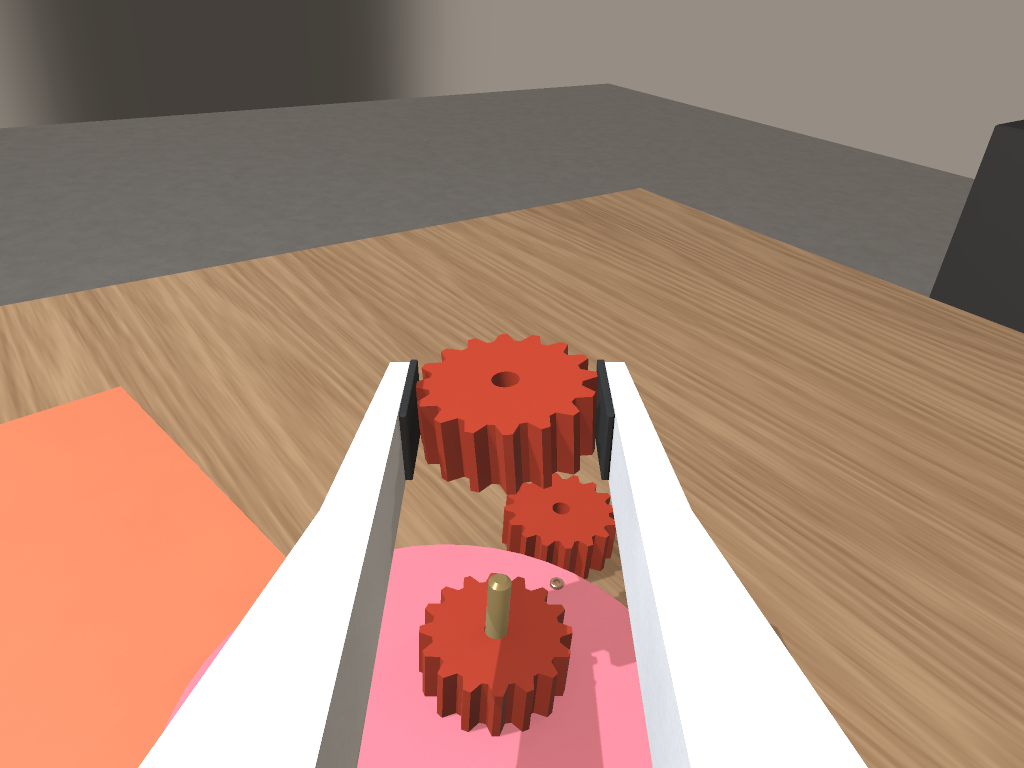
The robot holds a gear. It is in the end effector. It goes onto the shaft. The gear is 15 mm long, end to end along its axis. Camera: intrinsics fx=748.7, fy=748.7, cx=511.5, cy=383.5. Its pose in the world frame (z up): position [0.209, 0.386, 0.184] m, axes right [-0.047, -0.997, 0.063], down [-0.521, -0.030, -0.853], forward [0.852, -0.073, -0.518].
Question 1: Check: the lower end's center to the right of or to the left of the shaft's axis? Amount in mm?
Left, 0.5 mm
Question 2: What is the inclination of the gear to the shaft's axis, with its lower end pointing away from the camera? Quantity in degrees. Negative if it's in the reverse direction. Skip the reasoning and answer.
2
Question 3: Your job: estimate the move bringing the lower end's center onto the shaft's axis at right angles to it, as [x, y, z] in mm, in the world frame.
[-6.7, 0.1, 0.0]
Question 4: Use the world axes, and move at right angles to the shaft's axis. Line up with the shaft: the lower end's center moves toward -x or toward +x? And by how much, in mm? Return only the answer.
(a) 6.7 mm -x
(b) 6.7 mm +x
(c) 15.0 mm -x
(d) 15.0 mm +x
a
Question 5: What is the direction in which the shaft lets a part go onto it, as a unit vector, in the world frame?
[0.00, 0.00, -1.00]
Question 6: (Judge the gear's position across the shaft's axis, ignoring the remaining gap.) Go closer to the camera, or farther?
Closer.
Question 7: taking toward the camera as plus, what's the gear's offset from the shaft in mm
-6.7 mm
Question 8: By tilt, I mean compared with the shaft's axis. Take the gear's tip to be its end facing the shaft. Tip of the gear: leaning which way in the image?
Right
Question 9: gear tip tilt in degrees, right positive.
6
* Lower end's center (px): (509, 436)
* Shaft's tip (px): (500, 578)
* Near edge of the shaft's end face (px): (499, 583)
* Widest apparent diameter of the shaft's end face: 14 px
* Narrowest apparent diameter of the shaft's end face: 10 px
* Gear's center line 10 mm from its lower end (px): (506, 399)
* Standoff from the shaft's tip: 37.7 mm
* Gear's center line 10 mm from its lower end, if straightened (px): (511, 398)
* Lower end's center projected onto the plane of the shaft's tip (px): (499, 558)
